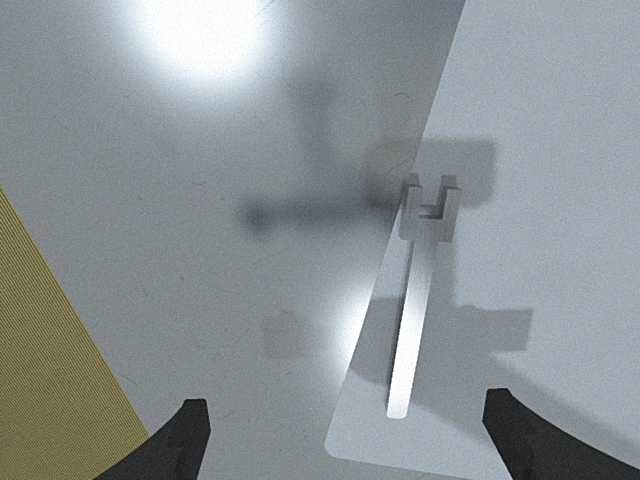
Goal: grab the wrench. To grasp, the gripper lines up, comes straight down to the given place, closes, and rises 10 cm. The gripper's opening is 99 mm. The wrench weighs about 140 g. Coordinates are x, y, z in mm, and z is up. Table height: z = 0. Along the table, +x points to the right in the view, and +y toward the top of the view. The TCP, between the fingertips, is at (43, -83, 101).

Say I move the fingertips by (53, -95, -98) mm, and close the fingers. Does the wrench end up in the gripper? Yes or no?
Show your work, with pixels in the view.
Open fingertips: (335, 414) and (481, 408)
Their height above the table: 4 mm
Way in: clear.
The fingers overlap it by 4 mm from their tips.
Width at the pads: 13 mm
Once gripped, the pads press on it head-on.
Weight: about 140 g
Center of mass: (413, 302), 83 mm horizontally from the middle of where it's gripped
The pads can hold that.
Answer: Yes
